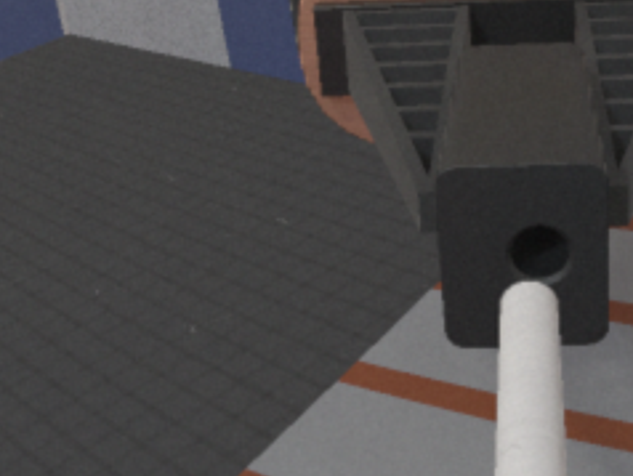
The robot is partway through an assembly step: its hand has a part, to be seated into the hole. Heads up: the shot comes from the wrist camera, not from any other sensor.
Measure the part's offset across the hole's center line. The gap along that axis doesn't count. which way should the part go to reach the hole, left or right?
right
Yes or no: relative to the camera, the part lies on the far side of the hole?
No
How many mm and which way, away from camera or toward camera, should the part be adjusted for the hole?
5.9 mm away from the camera.
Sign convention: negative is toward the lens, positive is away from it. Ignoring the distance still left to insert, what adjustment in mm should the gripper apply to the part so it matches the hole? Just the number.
5.9
